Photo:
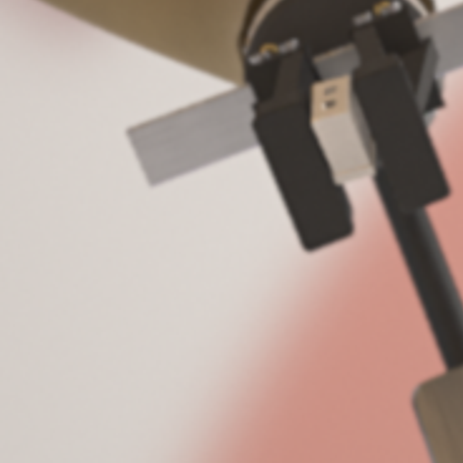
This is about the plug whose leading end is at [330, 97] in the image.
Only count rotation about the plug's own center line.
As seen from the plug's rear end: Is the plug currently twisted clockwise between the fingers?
No
